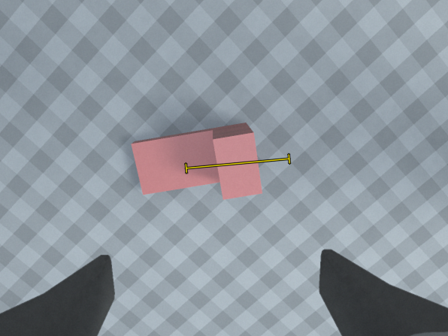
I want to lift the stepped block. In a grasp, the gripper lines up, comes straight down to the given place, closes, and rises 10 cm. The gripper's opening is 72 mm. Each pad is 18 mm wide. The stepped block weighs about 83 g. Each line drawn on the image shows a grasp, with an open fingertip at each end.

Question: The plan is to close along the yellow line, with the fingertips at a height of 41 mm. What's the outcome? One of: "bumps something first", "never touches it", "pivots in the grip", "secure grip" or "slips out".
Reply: secure grip
